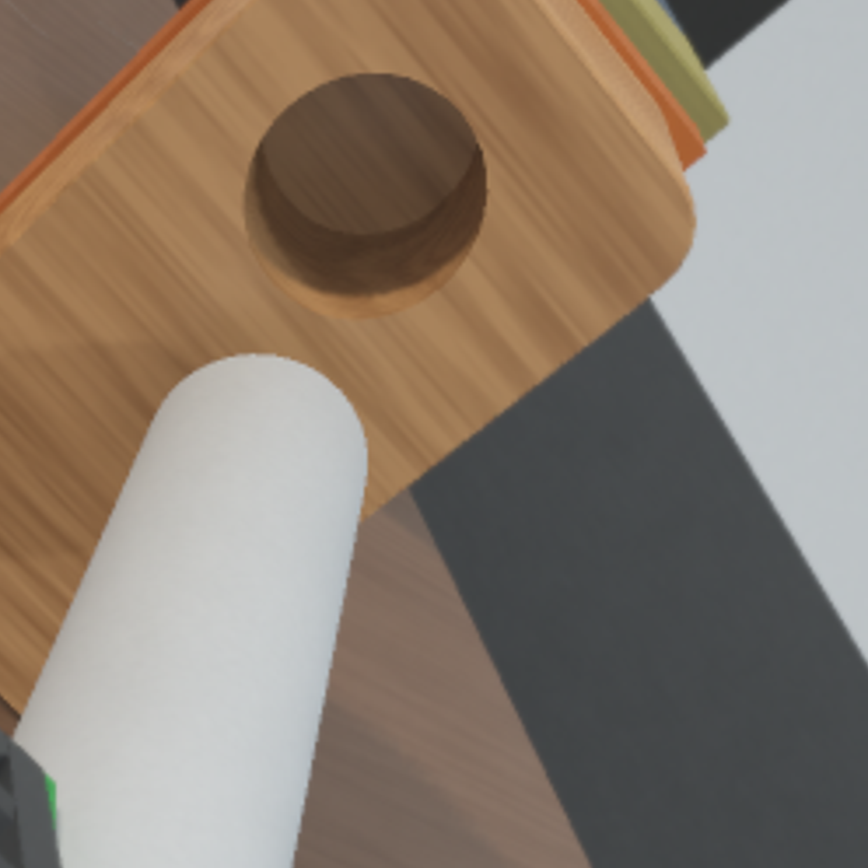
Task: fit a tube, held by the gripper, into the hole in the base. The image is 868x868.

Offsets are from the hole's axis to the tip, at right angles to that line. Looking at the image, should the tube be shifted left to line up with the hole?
No

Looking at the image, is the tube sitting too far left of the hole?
Yes

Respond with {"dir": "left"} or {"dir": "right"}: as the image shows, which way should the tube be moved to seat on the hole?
{"dir": "right"}

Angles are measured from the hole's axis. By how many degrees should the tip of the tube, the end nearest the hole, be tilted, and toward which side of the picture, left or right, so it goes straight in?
2.8° to the left

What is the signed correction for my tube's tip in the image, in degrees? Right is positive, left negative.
-2.8°

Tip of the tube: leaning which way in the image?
Right

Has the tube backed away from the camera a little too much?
Yes
